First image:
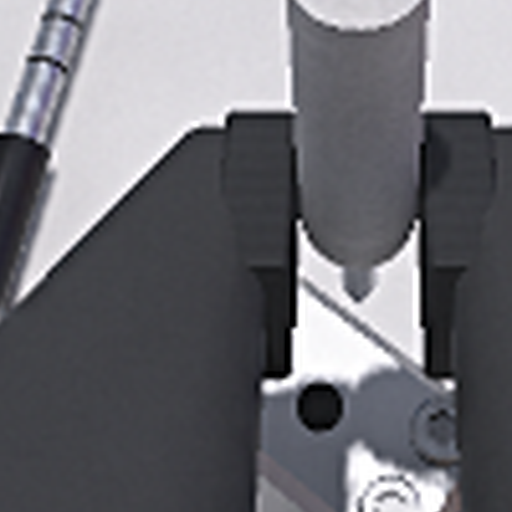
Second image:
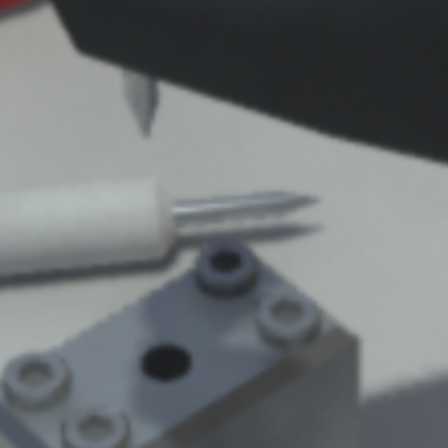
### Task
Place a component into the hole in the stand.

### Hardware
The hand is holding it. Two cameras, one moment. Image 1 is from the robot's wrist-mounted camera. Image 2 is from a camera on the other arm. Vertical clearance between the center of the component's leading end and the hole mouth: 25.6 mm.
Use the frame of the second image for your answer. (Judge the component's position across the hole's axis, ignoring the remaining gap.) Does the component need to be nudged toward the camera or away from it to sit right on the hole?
Toward it
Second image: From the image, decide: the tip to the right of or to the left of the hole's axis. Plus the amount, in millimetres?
0 mm
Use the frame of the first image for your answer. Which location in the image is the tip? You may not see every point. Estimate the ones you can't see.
(358, 302)
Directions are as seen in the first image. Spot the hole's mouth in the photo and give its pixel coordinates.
(319, 406)
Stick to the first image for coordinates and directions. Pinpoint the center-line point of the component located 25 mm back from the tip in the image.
(358, 188)
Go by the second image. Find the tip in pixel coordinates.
(146, 136)
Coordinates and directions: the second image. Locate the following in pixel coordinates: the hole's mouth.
(166, 363)
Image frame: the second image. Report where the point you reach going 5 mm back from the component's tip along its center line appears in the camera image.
(142, 94)
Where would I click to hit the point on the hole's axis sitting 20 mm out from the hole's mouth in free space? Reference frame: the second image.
(154, 213)
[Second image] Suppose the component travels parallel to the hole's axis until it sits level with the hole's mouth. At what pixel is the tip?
(161, 330)
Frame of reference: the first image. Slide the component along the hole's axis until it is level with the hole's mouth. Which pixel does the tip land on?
(358, 390)
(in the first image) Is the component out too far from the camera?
Yes
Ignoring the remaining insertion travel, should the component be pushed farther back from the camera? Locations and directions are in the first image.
No.
